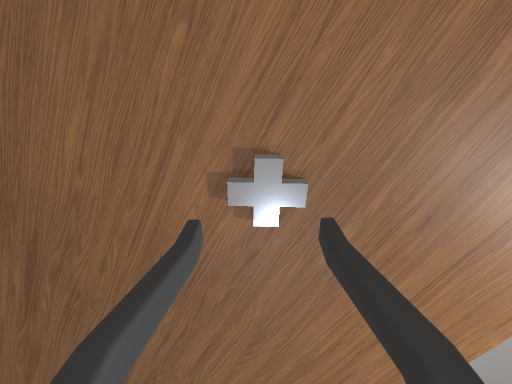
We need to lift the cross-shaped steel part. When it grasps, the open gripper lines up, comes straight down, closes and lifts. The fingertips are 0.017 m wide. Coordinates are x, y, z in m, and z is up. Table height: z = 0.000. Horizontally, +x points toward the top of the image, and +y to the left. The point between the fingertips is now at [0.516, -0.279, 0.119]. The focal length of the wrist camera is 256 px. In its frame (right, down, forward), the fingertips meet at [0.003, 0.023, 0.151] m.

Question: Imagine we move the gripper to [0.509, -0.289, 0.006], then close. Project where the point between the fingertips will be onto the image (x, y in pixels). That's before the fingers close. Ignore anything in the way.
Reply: [269, 166]

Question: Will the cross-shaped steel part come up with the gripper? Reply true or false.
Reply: true

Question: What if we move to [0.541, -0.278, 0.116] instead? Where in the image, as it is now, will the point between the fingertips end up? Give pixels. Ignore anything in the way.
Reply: [259, 190]

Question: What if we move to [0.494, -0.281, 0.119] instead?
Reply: [263, 259]
